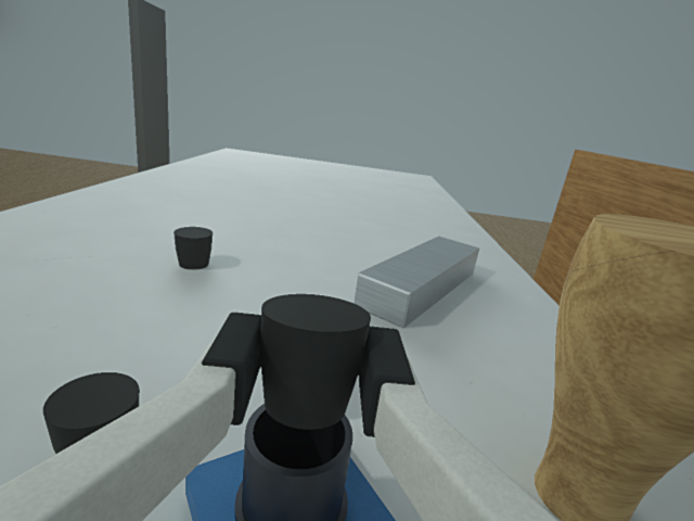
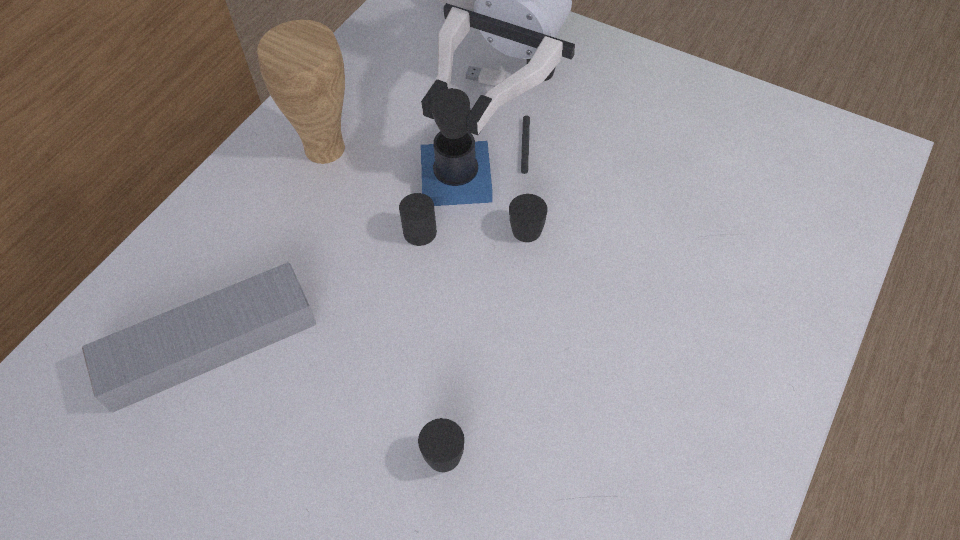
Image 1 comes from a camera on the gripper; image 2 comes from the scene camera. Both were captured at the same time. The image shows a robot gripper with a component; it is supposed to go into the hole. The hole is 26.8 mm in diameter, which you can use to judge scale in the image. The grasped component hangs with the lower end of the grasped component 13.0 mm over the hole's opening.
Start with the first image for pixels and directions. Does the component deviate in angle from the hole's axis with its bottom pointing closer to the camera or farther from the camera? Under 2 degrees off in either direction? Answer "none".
closer
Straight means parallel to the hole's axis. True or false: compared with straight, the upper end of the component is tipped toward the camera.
False
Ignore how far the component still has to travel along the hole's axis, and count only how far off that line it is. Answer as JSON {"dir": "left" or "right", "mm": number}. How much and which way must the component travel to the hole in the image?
{"dir": "left", "mm": 0.8}
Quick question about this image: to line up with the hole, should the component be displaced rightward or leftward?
It should be displaced leftward.
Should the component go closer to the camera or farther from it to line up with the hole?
Farther
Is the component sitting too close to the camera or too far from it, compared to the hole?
Too close
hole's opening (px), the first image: (300, 430)
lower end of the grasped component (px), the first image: (305, 403)
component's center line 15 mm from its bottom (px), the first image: (311, 352)
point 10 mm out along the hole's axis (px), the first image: (303, 402)
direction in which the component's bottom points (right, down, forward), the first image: [-0.13, 0.97, 0.20]
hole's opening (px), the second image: (454, 142)
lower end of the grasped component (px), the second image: (454, 126)
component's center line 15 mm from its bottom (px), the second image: (452, 114)
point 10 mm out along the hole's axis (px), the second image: (453, 133)
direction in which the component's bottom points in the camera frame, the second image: [0.10, 0.41, 0.91]
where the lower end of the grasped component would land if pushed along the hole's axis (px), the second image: (455, 138)
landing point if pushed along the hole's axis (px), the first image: (301, 440)
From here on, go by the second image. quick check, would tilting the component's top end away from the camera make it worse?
no
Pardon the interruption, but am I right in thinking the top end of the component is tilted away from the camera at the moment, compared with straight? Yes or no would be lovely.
No
